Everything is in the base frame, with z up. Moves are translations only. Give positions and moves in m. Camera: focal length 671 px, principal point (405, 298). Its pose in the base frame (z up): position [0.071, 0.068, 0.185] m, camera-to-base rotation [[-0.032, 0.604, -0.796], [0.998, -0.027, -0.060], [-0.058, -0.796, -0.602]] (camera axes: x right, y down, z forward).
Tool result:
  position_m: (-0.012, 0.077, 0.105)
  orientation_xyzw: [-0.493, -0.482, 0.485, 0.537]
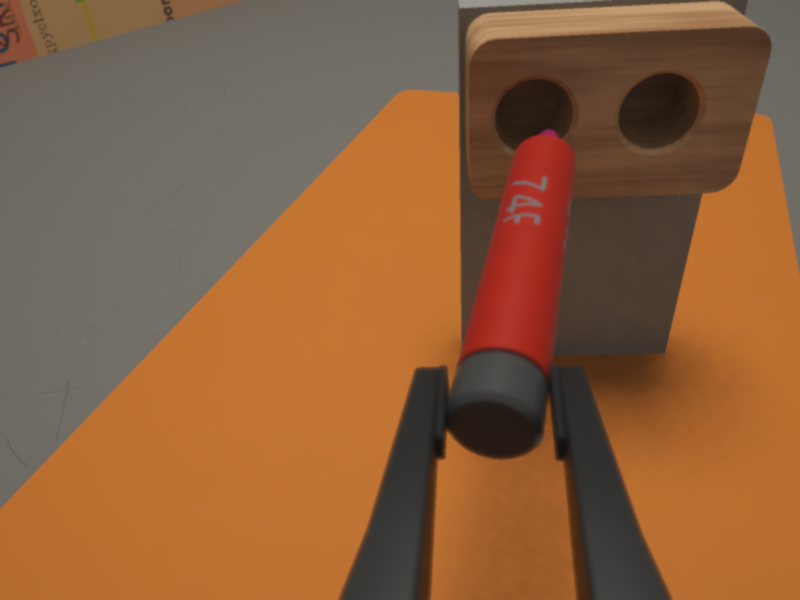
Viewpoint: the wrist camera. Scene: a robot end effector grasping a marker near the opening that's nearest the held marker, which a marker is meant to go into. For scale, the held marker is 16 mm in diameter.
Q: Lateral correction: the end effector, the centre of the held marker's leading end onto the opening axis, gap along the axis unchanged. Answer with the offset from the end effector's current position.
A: (0.000, -0.004, 0.003)
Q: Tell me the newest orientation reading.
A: [-0.493, -0.482, 0.485, 0.537]
